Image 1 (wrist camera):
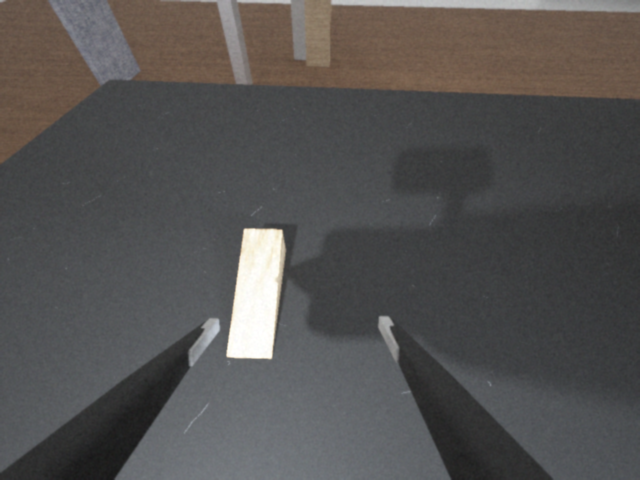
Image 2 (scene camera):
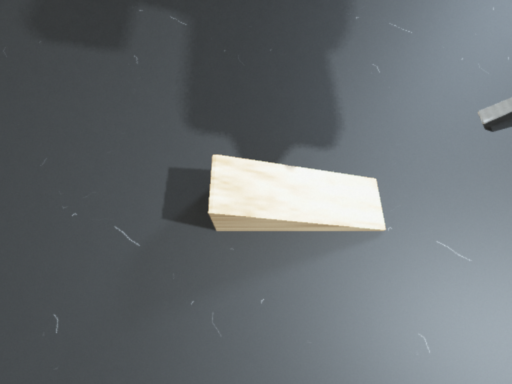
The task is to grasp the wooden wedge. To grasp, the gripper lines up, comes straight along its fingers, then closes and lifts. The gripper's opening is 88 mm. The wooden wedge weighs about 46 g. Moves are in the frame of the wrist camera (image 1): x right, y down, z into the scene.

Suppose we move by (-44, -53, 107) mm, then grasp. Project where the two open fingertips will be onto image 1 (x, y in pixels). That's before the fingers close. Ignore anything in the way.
(216, 232) and (307, 232)

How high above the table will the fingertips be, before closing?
37 mm

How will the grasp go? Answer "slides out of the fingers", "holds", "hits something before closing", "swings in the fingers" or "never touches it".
never touches it
